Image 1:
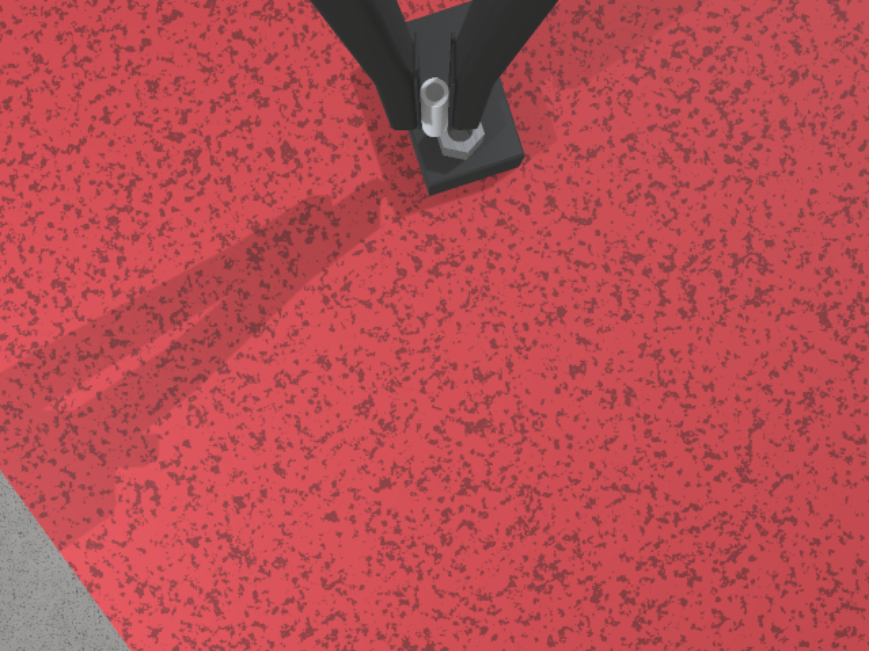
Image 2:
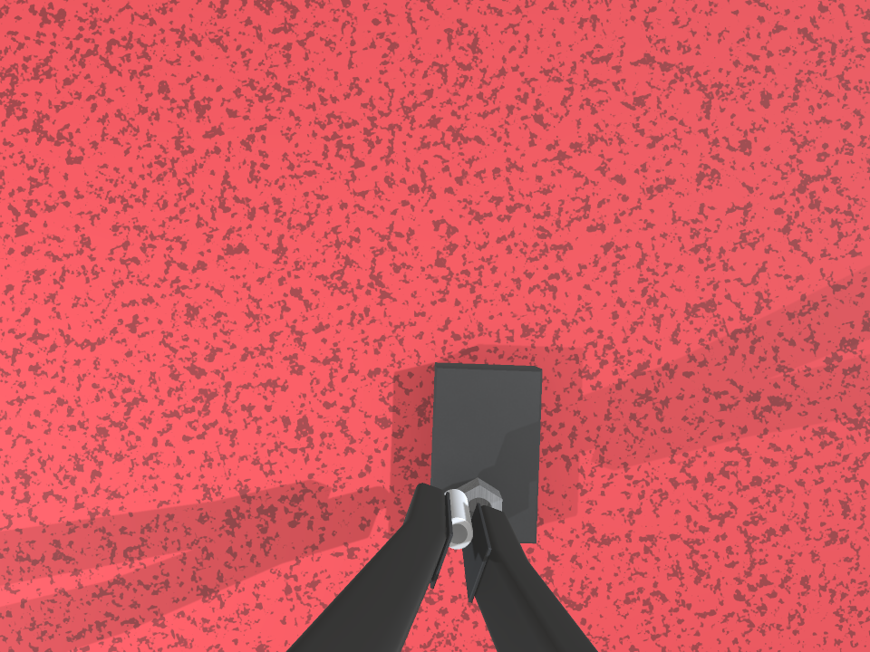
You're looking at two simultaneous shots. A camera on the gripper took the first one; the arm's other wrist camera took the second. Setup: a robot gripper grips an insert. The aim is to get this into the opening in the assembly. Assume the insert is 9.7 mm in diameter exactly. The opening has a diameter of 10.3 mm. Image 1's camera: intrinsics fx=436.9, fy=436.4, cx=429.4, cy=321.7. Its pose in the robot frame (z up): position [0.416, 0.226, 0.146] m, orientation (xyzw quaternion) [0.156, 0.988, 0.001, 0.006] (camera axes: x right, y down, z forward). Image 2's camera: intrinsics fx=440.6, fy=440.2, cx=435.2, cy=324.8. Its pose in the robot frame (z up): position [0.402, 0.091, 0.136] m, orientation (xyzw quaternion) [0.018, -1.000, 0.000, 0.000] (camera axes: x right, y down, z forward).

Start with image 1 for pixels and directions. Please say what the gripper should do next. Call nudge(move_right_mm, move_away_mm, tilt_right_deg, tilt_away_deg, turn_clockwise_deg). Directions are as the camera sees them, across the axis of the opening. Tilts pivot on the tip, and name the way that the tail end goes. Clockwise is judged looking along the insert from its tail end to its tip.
nudge(9.9, -0.2, 0, 0, 0)
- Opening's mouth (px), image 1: (460, 128)
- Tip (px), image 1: (434, 124)
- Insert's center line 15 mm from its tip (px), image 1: (434, 105)
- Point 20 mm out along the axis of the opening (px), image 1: (463, 103)
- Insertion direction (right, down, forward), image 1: [0.01, 0.00, 1.00]
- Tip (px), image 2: (454, 502)
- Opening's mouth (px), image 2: (478, 511)
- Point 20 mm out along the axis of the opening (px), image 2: (484, 538)
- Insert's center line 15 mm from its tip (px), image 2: (456, 521)
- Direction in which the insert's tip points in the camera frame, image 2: [0.00, 0.00, 1.00]
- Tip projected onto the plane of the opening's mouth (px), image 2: (453, 500)
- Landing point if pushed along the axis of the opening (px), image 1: (434, 126)

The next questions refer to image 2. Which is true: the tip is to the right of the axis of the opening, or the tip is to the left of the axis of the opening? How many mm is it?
8.2 mm left

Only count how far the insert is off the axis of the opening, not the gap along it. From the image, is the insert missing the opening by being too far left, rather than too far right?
Yes
